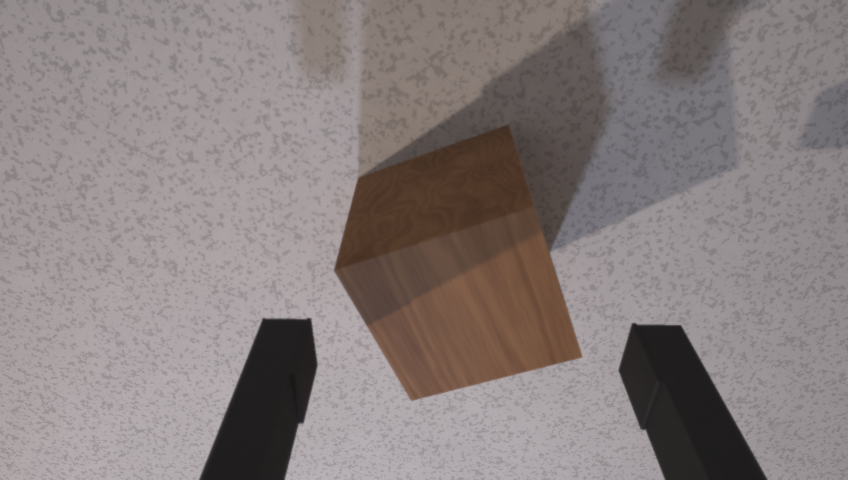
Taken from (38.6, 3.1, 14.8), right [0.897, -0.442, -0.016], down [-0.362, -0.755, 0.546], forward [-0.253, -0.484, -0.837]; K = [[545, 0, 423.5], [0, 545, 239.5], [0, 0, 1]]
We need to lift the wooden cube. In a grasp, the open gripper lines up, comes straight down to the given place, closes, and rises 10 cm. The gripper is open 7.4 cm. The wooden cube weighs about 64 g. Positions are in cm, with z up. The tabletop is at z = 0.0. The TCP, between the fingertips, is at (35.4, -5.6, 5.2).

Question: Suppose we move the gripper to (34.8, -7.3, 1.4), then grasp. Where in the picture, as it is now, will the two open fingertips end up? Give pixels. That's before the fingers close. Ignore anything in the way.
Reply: (351, 297) and (586, 301)

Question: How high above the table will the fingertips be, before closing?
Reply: 1.4 cm

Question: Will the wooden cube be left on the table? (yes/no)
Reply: yes
